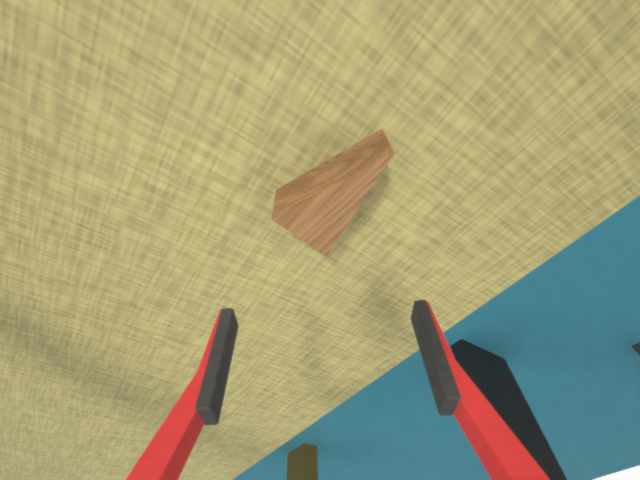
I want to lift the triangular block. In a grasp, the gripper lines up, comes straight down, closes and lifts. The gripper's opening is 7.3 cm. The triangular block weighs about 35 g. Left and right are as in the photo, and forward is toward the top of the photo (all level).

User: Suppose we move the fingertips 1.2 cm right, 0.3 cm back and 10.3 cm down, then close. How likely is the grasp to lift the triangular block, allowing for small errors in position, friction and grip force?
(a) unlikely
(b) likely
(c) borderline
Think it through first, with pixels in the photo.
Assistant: Open fingertips: (282, 195) and (391, 191)
Their height above the table: 0.2 cm
Way in: a finger hits the triangular block at (277, 224).
Answer: a

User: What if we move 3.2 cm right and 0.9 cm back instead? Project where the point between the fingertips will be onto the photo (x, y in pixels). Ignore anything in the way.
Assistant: (397, 325)

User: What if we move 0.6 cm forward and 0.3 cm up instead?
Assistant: (324, 308)

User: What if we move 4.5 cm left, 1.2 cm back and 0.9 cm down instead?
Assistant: (223, 315)

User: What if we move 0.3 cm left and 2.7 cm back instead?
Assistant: (316, 351)
